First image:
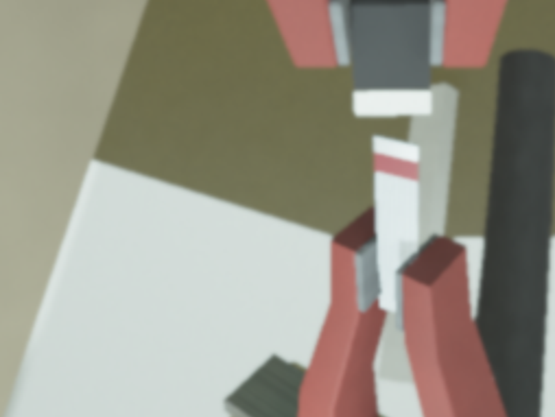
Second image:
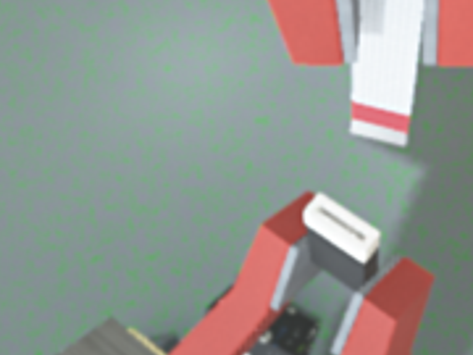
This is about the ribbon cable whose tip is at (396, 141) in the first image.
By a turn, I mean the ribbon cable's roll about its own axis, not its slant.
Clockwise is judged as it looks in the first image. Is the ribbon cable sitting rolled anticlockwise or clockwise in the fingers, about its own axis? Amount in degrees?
13.8° anticlockwise
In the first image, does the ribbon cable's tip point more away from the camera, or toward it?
toward
